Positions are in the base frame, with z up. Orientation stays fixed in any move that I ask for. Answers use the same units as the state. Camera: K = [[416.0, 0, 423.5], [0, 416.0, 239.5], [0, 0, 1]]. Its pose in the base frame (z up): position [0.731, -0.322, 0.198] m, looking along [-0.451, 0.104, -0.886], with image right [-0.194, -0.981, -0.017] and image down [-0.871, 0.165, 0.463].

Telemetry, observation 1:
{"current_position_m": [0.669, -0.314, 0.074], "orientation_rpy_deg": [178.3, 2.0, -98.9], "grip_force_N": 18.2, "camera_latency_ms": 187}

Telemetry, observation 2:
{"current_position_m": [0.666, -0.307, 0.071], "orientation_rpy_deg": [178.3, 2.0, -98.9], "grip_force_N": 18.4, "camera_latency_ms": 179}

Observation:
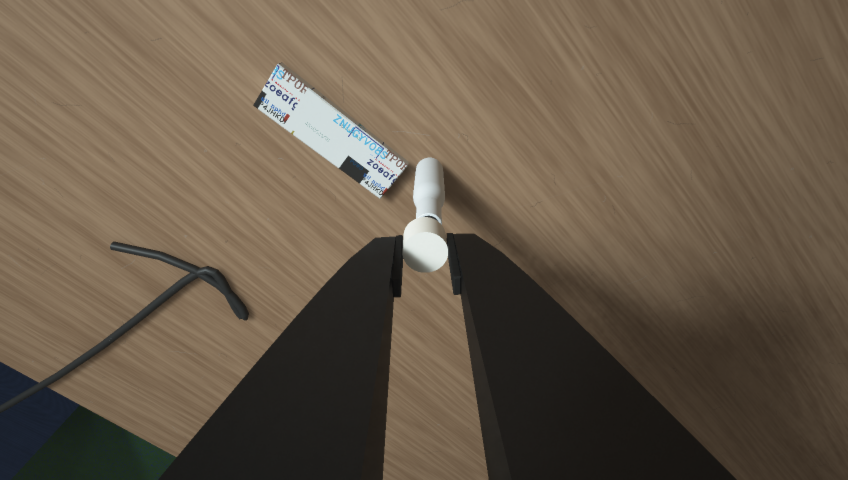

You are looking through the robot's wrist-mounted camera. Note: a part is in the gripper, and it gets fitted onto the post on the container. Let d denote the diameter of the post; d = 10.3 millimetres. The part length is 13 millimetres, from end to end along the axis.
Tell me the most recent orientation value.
[178.3, 2.0, -98.9]
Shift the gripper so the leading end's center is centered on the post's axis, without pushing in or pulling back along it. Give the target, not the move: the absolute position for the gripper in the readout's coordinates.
[0.664, -0.308, 0.071]
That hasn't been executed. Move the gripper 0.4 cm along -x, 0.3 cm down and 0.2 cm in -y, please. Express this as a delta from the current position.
[-0.004, -0.002, -0.003]
